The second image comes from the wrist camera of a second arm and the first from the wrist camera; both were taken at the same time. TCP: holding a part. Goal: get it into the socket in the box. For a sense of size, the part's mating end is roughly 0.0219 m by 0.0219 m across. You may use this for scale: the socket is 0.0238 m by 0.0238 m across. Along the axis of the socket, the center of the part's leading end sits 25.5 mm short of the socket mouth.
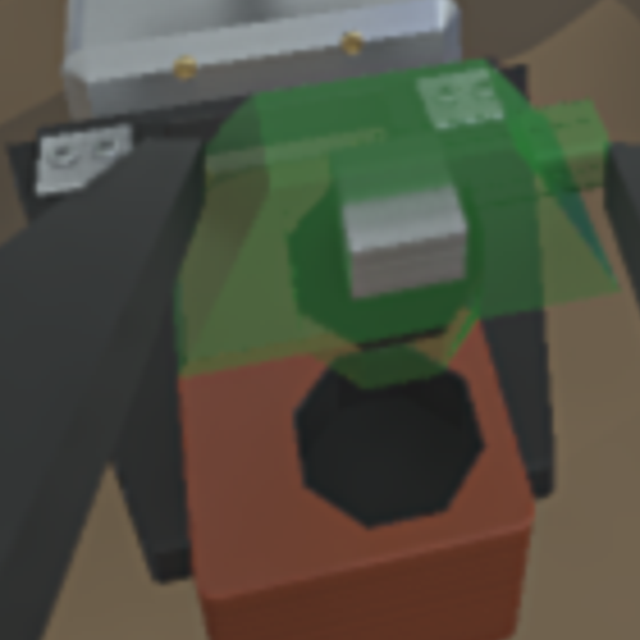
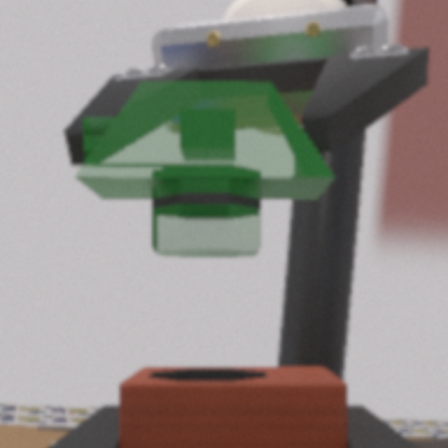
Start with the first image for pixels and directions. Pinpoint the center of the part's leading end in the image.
(384, 305)
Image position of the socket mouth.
(387, 429)
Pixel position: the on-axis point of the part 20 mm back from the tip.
(383, 202)
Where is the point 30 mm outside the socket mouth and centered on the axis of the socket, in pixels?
(387, 300)
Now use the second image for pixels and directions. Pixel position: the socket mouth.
(208, 374)
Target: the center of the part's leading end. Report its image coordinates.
(207, 254)
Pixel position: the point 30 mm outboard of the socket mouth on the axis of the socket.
(208, 233)
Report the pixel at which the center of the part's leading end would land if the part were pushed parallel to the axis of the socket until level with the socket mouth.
(207, 375)
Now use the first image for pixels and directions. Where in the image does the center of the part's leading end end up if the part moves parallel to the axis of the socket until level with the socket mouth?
(385, 414)
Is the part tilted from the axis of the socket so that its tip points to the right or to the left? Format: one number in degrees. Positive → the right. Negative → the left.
0.1
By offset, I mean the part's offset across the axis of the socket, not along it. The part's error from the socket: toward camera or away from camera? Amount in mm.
Away from camera, 2.2 mm.
